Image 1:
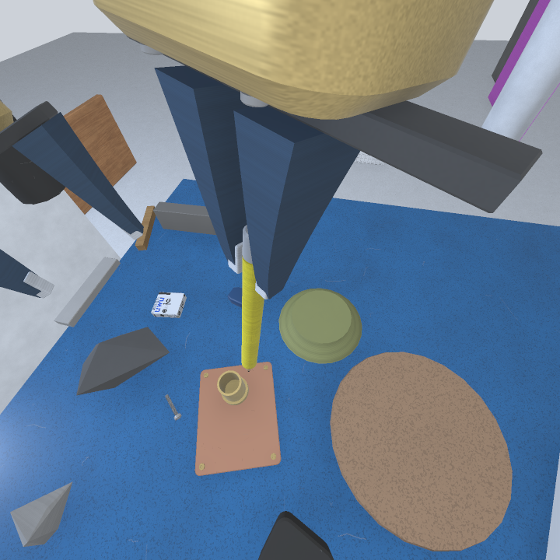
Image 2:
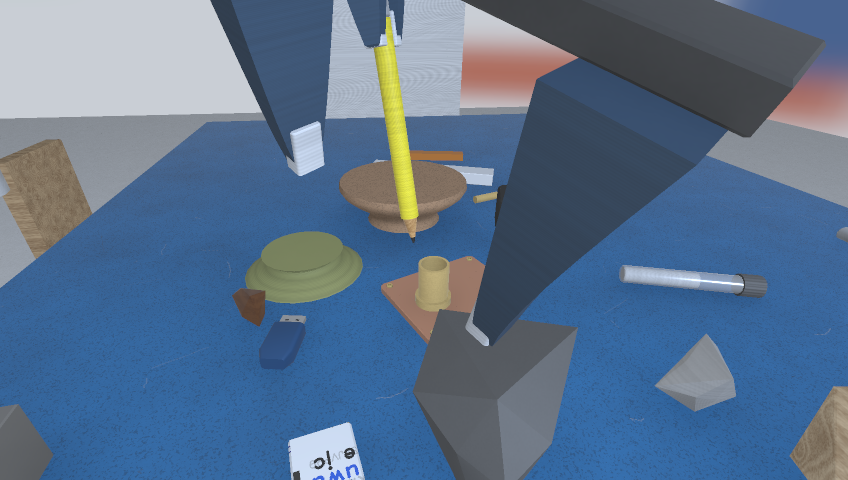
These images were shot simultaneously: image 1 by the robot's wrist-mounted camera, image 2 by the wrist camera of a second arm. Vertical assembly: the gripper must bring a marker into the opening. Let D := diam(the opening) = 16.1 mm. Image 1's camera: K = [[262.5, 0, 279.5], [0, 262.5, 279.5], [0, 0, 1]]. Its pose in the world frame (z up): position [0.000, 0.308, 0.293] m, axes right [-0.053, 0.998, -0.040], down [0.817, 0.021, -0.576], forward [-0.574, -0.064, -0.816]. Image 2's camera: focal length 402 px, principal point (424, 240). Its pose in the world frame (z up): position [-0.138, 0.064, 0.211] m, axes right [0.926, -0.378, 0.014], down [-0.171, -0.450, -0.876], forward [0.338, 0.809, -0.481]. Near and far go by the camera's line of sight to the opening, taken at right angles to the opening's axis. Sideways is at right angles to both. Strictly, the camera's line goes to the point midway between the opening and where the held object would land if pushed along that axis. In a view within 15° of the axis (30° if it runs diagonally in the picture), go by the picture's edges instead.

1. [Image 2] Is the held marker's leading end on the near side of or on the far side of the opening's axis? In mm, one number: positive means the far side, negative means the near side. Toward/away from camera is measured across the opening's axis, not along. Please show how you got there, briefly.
Image 2: leading end at (413, 242), opening at (434, 263)
Image 1: leading end at (248, 371), opening at (229, 382)
Let g be the gap along the axis, d the offset away from image 2's camera, and s the offset to the right in image 2
s ≈ -13.0 mm
In image 2 it looks 12.9 mm out along the axis: 0.85 g + 0.53 d + 0.02 s = 12.9
In image 1 it looks -3.1 mm out along the axis: 0.32 g - 0.88 d - 0.35 s = -3.1
Solving: g = 8.2 mm, d = 11.7 mm
Answer: 11.7
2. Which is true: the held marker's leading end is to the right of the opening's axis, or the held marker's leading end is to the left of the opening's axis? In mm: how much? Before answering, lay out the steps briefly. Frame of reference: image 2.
Leading end at (413, 242), opening at (434, 263)
Gap along the axis ≈ 8.2 mm
Pushed straight in, it lands at (413, 253)
Its miss has a component of 20.5 px left
Scale that way ≈ 1.58 px/mm
Offset = 20.5 / 1.58 = 13.0 mm
Answer: 13.0 mm left
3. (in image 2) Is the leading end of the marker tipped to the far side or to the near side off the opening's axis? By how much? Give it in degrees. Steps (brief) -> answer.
Leading end at (413, 242)
50 mm back along its center line: (401, 165)
If it were straight, that would be at (413, 167)
The difference has a component of 2.8 px to the far side
At about 0.56 px/mm, that's 2.8 / 0.56 = 5.0 mm
Its tail end leans asin(5.0 / 50) = 6° that way, so its leading end points to the near side
Answer: 6 degrees to the near side
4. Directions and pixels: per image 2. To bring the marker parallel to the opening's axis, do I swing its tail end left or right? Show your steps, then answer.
Leading end at (413, 242)
50 mm back along its center line: (401, 165)
If it were straight, that would be at (413, 167)
The difference has a component of 12.3 px left
At about 1.72 px/mm, that's 12.3 / 1.72 = 7.2 mm
Its tail end leans asin(7.2 / 50) = 8° that way, so its leading end points right
Answer: right
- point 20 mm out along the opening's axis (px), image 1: (223, 375)
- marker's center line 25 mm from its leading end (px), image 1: (249, 357)
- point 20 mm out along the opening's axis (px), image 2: (434, 235)
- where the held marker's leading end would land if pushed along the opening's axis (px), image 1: (250, 374)
